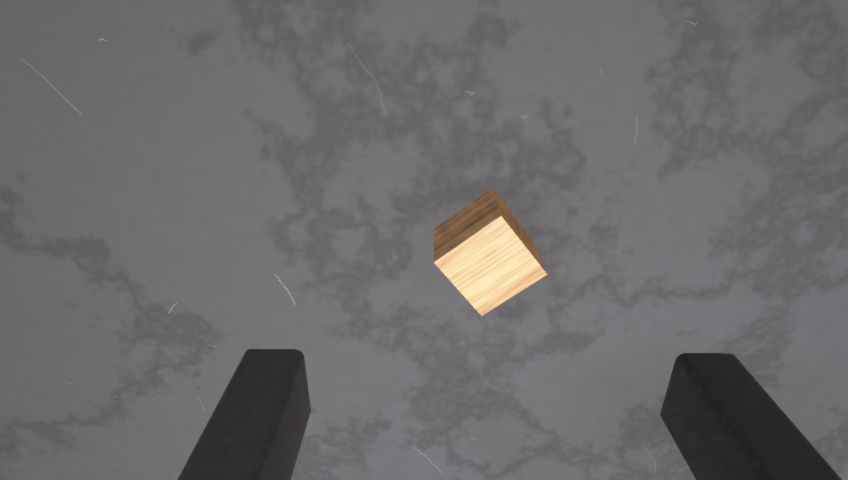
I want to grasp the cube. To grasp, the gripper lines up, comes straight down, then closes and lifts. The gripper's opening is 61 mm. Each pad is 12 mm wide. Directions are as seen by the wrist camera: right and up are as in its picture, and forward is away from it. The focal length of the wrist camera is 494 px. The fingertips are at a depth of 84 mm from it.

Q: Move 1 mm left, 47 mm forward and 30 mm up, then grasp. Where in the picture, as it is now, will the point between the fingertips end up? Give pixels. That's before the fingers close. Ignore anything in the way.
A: (461, 219)

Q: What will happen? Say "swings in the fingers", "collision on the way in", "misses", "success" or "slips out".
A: slips out

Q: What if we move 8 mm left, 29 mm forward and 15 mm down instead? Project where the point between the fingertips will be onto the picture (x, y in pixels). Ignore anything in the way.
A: (434, 413)
